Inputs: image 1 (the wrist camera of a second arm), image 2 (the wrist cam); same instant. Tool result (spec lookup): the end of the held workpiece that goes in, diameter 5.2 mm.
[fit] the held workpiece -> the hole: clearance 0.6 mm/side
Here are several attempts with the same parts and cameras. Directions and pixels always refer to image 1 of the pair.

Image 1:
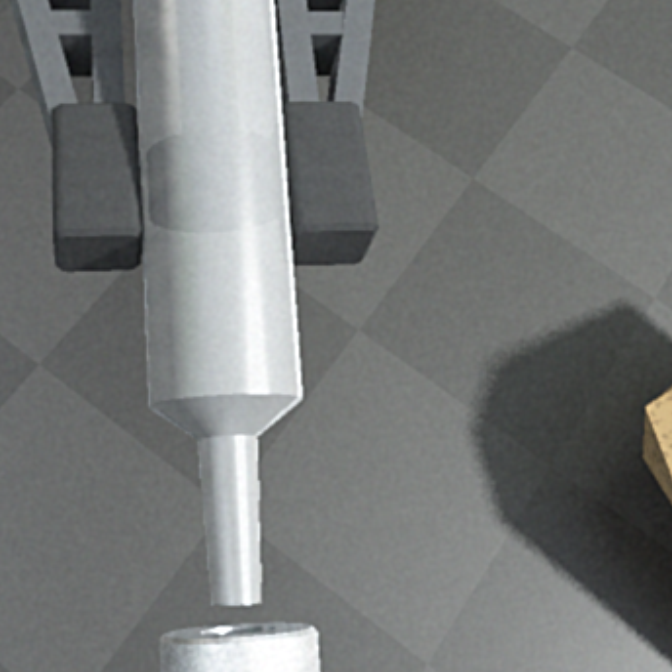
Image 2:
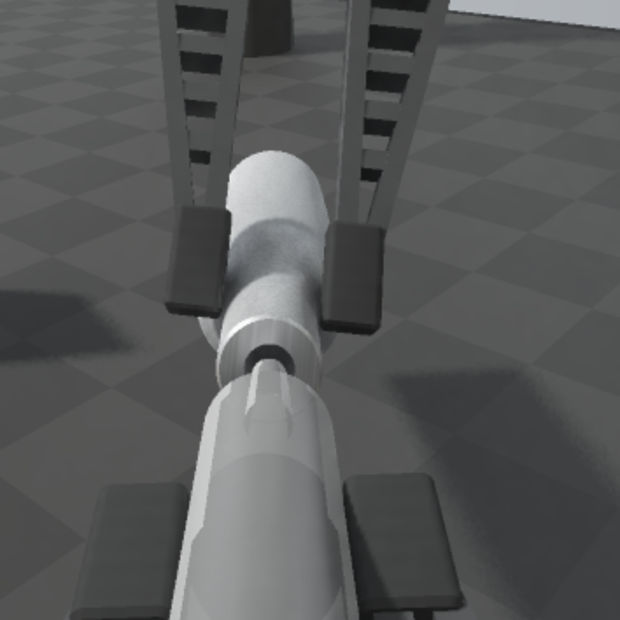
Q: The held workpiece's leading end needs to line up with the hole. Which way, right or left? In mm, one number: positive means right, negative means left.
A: 0.0

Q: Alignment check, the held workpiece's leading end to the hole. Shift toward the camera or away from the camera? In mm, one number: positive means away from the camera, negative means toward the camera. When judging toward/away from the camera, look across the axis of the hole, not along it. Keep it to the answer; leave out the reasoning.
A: 0.0

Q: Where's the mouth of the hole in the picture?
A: (237, 630)

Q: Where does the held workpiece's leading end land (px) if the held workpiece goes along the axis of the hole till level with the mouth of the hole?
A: (237, 630)

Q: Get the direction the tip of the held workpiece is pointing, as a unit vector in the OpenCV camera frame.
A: [0.06, 0.97, -0.24]

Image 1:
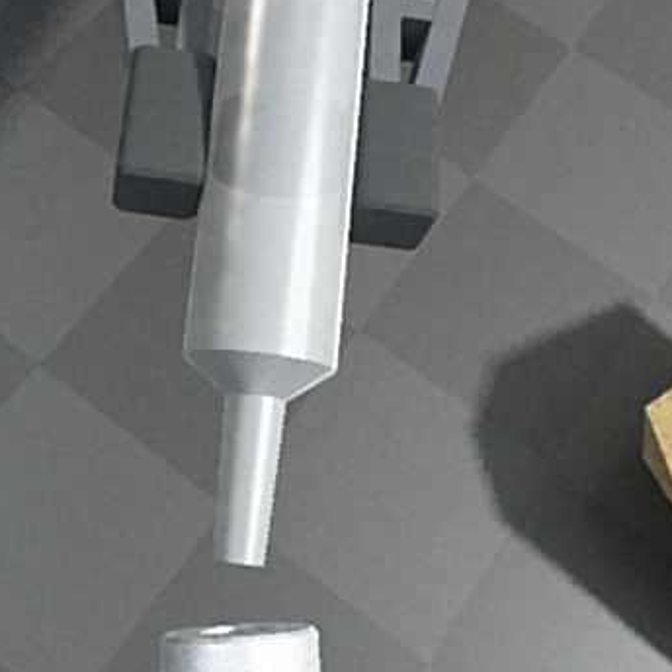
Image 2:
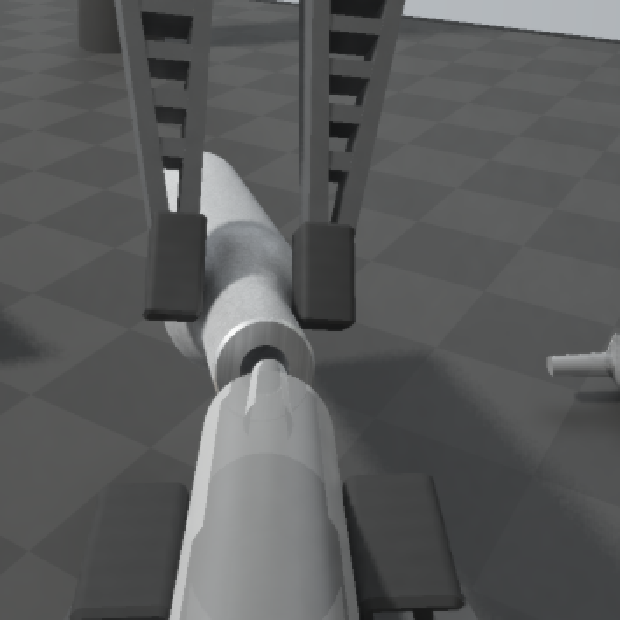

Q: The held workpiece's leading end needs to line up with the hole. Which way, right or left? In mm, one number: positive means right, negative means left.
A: -0.4

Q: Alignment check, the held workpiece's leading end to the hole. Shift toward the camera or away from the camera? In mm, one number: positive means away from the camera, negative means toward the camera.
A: +1.3

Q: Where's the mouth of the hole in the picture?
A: (237, 630)

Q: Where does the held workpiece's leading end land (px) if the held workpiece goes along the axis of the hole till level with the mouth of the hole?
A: (242, 631)

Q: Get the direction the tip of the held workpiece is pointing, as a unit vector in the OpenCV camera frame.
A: [-0.11, 0.96, -0.24]

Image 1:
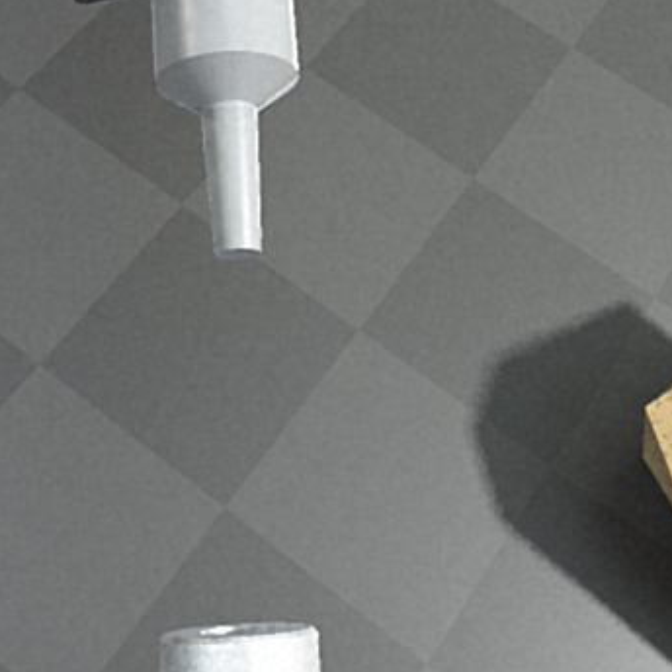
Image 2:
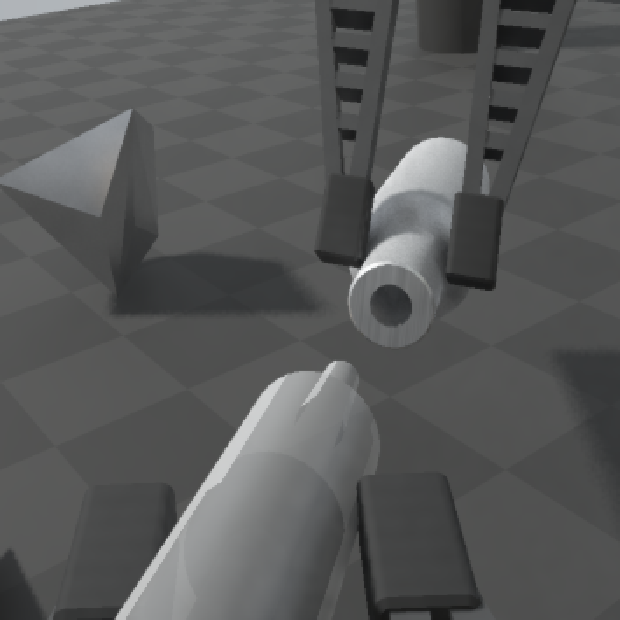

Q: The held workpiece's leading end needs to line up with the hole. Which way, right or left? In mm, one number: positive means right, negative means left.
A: -1.9

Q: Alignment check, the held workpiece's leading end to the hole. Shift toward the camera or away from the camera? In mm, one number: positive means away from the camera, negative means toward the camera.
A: +0.6

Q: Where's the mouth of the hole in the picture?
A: (237, 630)

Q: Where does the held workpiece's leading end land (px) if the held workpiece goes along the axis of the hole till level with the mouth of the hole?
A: (260, 629)

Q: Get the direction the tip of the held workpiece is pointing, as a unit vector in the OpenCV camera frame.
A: [0.06, 0.97, -0.24]

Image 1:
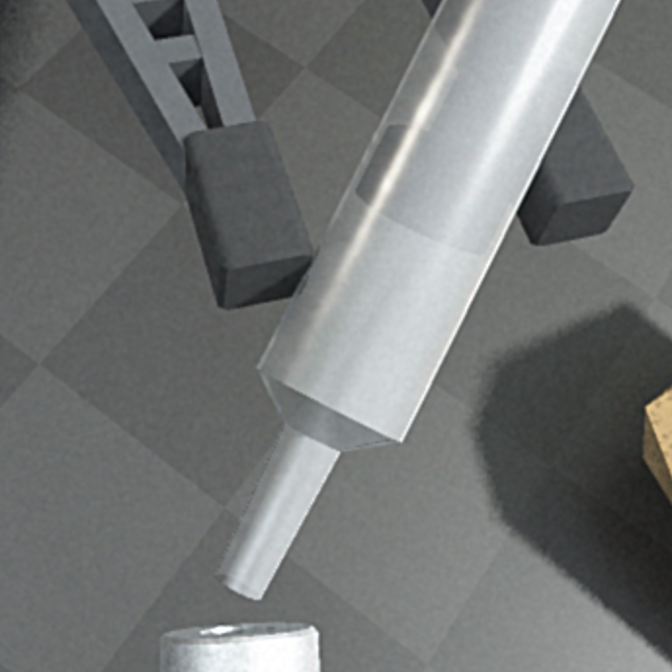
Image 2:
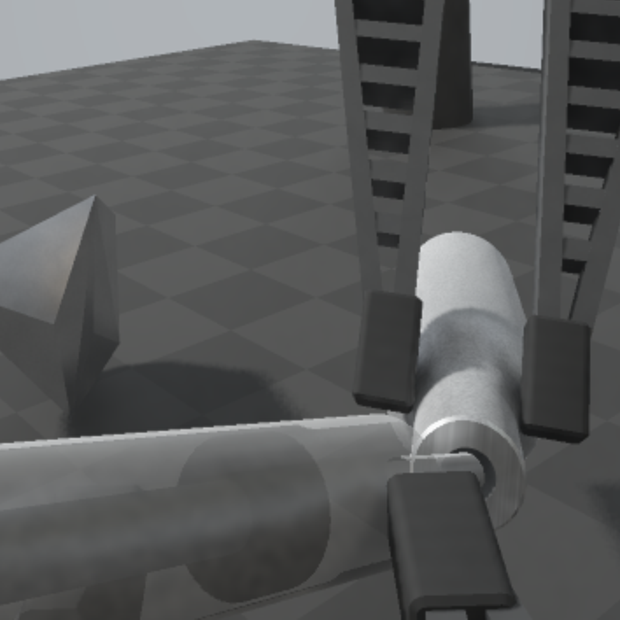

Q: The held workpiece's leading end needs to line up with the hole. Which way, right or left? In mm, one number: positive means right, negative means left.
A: -0.2

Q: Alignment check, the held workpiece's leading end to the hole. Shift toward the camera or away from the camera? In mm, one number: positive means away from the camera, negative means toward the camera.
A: +1.6

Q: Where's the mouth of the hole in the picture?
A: (237, 630)

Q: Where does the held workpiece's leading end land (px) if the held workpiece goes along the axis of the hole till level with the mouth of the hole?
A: (240, 631)

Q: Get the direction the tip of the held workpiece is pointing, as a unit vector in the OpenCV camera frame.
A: [-0.45, 0.89, -0.06]
